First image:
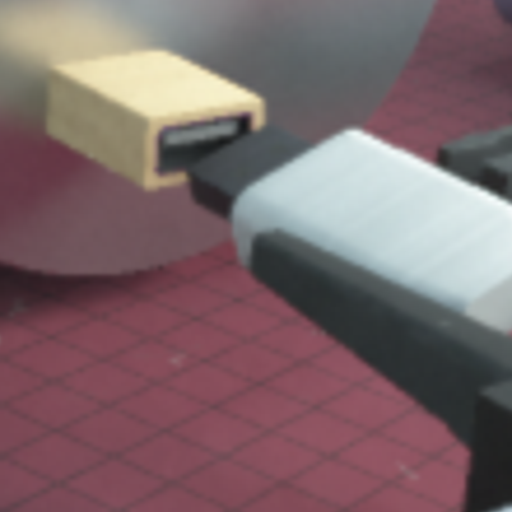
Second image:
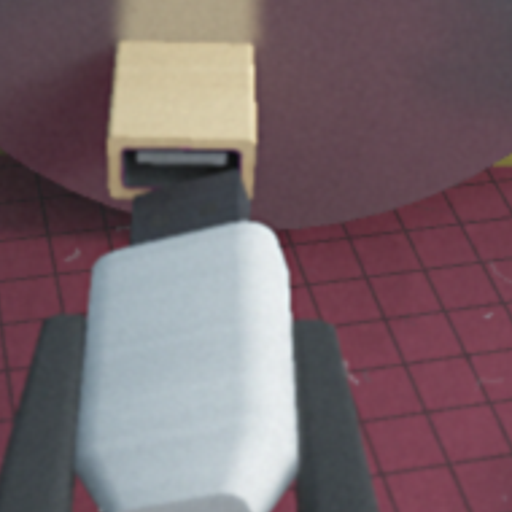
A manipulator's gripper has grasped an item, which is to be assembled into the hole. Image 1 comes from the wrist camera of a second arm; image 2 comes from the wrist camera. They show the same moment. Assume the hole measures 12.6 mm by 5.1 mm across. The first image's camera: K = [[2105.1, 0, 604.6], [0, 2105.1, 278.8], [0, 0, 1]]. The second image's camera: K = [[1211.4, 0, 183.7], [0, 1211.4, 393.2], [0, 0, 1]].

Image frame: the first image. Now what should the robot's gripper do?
Twist the item 18.5° clockwise, as seen from its rear end. Move the item 2 mm toward the camera. Then guide it straight in.
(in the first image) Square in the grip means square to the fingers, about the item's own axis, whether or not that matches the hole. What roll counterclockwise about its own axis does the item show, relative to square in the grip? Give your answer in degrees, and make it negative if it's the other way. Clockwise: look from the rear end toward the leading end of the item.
18.5
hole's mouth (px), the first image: (205, 143)
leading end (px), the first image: (230, 161)
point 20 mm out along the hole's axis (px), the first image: (323, 205)
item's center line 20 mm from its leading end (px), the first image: (350, 224)
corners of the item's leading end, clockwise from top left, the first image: (183, 169), (269, 120), (276, 154), (191, 203)
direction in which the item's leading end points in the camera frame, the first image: [-0.73, -0.36, 0.58]
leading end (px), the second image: (191, 196)
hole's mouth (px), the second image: (181, 169)
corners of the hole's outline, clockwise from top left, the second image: (122, 148), (240, 151), (238, 189), (123, 186)
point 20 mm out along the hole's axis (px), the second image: (177, 295)
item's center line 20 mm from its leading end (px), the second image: (188, 327)
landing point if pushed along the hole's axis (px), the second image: (191, 178)
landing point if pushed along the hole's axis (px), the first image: (213, 152)
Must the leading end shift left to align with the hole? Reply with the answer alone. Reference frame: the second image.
yes
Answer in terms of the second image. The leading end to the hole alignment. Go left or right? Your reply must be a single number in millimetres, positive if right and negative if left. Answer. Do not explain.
-1
